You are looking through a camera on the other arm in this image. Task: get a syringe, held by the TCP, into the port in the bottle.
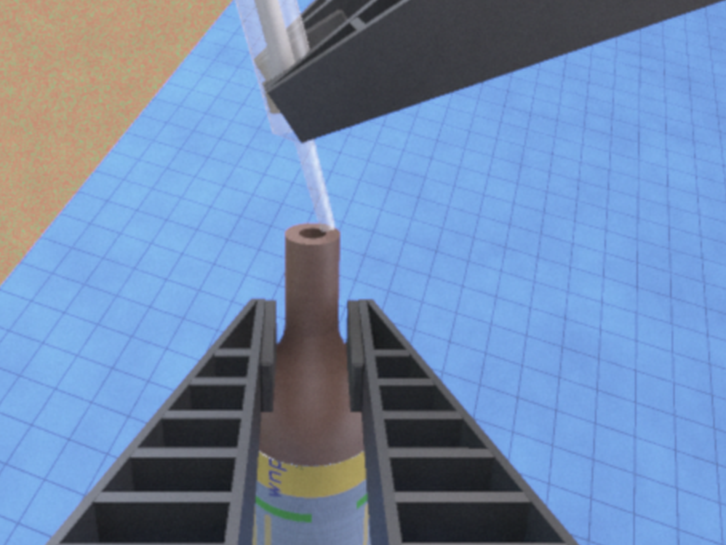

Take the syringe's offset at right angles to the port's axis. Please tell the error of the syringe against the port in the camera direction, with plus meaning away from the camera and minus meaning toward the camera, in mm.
+1.3 mm
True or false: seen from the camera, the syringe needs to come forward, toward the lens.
True
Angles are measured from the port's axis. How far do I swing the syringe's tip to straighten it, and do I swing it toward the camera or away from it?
3°, away from the camera
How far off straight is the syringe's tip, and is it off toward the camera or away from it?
3°, toward the camera
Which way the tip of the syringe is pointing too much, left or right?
It points too much to the right.
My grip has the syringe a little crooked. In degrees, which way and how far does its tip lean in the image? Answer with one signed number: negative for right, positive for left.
-15°
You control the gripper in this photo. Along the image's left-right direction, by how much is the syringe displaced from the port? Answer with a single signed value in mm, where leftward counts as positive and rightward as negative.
-3.1 mm
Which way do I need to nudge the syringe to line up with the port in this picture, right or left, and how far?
Left, 3.1 mm
